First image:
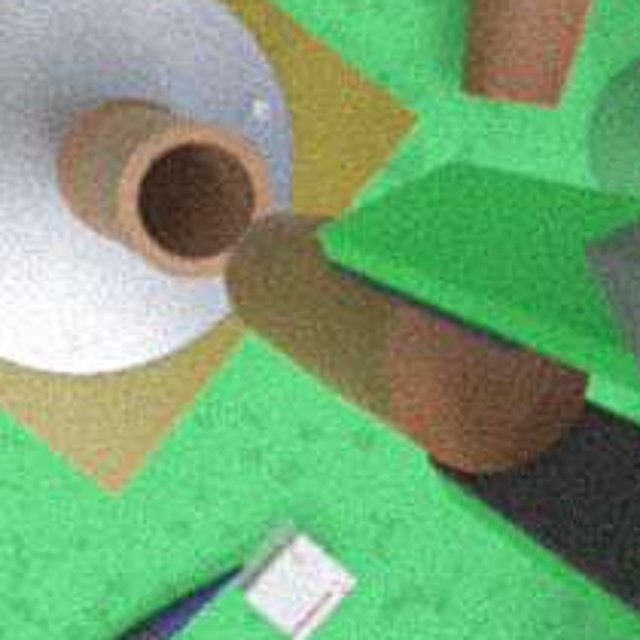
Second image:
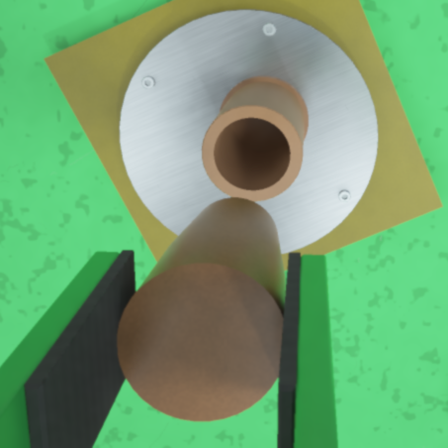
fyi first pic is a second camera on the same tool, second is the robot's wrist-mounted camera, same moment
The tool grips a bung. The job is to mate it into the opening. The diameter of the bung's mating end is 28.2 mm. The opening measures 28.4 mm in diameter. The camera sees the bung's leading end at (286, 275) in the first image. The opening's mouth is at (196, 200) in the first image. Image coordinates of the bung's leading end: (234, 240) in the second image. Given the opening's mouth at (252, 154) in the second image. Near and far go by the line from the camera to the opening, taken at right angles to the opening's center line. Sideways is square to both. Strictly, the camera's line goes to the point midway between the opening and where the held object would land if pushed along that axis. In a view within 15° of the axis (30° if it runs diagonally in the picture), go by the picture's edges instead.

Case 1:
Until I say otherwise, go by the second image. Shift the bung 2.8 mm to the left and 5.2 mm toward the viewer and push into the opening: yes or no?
No. Swing the bung's tail end 6.0° away from the viewer, pivoting on its tip. Then make that move, and guide it straight in.
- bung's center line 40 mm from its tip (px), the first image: (461, 347)
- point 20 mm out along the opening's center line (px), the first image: (233, 218)
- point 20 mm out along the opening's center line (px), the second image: (245, 174)
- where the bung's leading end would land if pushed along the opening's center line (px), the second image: (255, 169)
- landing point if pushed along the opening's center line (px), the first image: (176, 216)
